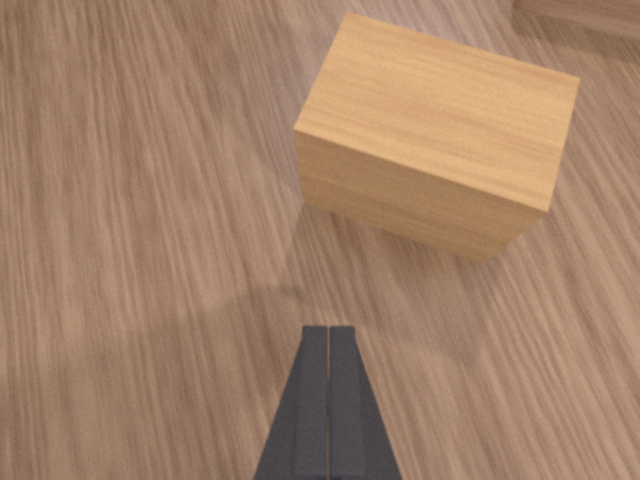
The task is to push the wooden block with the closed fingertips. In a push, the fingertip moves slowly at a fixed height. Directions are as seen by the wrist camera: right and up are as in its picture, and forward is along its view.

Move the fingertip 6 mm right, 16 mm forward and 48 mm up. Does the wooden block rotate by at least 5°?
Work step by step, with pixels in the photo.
The push goes from [328, 343] to [346, 166].
In the photo, it goes mostly up.
The center of mass is at [421, 148]. Projected to the push's height, it's at [415, 162].
The push's line passes left of the center of mass.
Pushing up, left of the center of mass, turns it clockwise.
Answer: Yes

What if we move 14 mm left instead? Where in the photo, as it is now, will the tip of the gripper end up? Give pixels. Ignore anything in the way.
[275, 343]
